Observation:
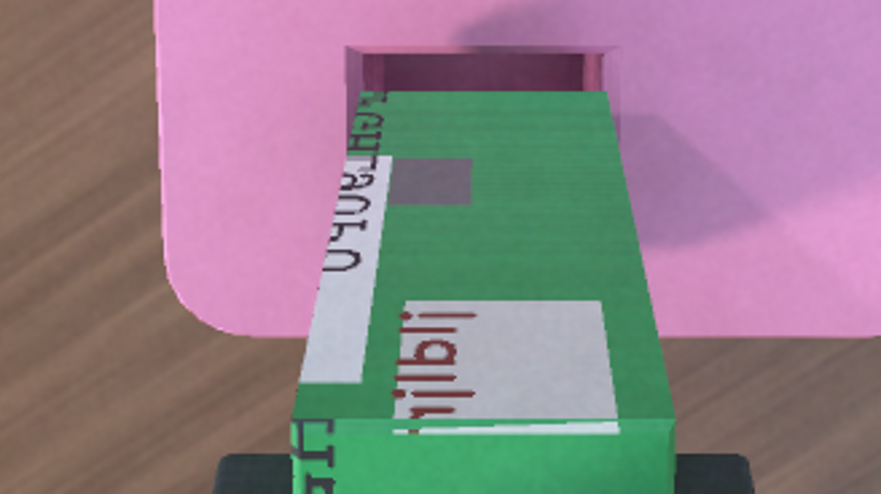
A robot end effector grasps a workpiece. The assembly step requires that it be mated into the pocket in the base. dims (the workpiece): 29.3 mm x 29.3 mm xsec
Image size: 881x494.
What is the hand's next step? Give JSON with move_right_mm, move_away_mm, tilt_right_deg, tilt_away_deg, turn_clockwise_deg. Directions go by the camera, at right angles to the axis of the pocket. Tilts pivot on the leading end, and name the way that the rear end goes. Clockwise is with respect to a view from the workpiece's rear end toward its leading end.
{"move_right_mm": -0.1, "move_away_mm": 0.1, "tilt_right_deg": 0, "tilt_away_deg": 0, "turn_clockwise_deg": 0}

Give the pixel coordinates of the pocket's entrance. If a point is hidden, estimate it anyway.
(483, 174)

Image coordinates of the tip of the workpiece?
(483, 202)

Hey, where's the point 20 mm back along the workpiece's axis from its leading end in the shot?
(483, 300)

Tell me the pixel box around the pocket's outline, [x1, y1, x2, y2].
[361, 60, 605, 285]

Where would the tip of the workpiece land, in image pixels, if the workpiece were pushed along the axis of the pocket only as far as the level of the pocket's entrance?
(483, 173)

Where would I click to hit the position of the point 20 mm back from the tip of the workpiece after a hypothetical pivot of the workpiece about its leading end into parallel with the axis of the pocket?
(483, 300)
